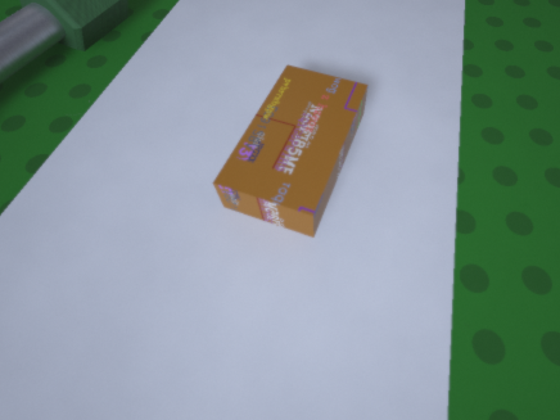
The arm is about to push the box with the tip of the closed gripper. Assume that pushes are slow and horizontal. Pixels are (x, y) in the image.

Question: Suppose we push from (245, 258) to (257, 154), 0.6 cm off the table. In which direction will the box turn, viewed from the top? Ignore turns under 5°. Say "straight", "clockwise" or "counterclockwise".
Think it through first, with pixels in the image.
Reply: In the image, it goes mostly up.
The center of mass is at (299, 143). Projected to the push's height, it's at (299, 149).
The push's line passes left of the center of mass.
Pushing up, left of the center of mass, turns it clockwise.
Answer: clockwise
